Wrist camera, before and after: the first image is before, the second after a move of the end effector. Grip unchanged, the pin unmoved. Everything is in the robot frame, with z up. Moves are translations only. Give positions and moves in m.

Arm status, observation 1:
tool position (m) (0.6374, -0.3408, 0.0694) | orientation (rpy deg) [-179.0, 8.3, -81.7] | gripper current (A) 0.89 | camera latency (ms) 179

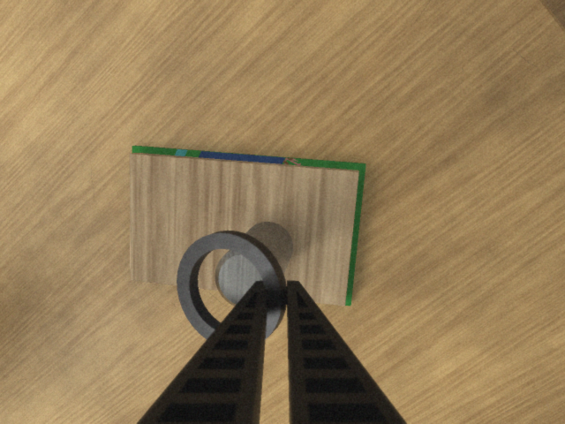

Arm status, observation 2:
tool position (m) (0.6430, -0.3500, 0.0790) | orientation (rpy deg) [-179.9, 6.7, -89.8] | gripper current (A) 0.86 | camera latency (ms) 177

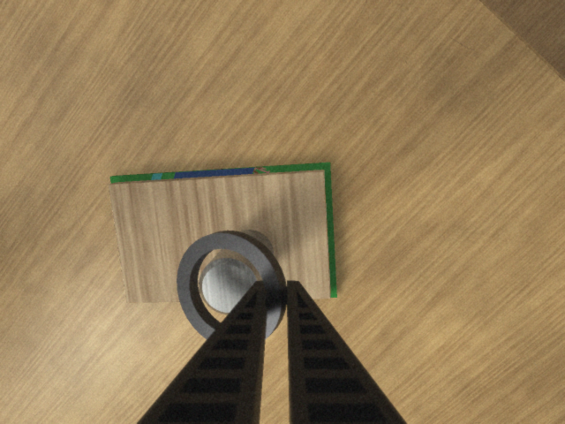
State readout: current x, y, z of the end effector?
(0.6430, -0.3500, 0.0790)

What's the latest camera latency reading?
177 ms

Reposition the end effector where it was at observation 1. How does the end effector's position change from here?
(-0.0056, 0.0092, -0.0096)
